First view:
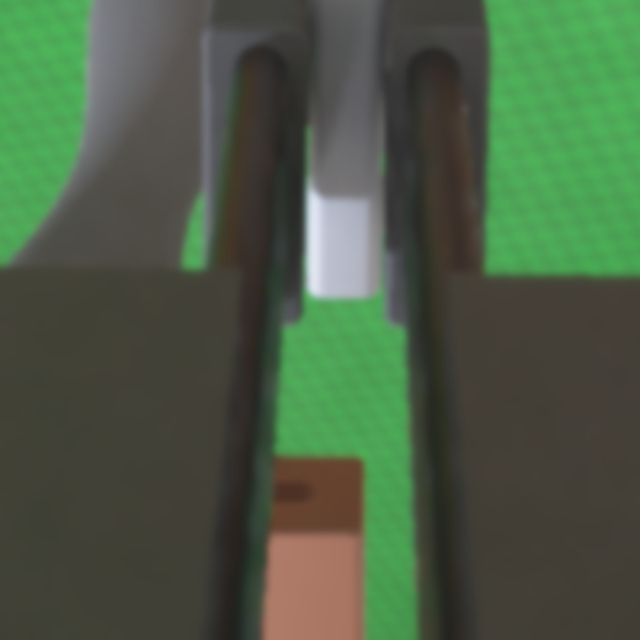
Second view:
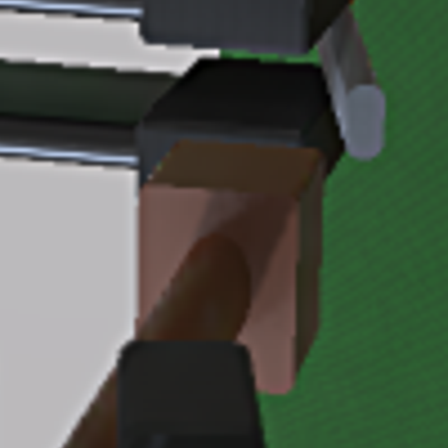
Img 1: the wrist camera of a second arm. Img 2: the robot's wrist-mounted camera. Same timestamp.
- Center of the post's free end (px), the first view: [344, 285]
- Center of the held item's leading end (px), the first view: [277, 491]
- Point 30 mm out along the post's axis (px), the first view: [341, 535]
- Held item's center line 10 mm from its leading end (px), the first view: [278, 592]
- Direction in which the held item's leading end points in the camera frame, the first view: [-0.01, -0.96, -0.28]
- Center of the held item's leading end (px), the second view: [246, 237]
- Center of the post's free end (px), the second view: [365, 122]
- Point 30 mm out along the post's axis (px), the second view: [401, 231]
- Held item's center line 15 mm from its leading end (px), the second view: [212, 294]
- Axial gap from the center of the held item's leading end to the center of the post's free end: 14.2 mm
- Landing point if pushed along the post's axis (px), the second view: [237, 185]
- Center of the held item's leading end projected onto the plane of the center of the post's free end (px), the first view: [276, 366]

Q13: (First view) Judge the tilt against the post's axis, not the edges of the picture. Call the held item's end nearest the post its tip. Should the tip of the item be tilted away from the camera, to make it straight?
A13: No

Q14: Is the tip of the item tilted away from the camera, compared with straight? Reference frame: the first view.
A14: Yes

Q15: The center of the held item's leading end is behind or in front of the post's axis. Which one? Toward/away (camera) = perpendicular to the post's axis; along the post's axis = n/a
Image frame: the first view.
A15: In front

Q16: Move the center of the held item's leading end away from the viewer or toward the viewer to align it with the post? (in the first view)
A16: Away

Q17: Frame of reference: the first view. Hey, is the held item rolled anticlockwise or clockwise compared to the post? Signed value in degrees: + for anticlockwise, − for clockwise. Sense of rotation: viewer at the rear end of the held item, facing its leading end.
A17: 0

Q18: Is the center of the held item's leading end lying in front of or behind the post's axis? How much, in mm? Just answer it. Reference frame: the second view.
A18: 2.6 mm behind

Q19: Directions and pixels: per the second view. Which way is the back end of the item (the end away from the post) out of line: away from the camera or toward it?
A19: Toward it
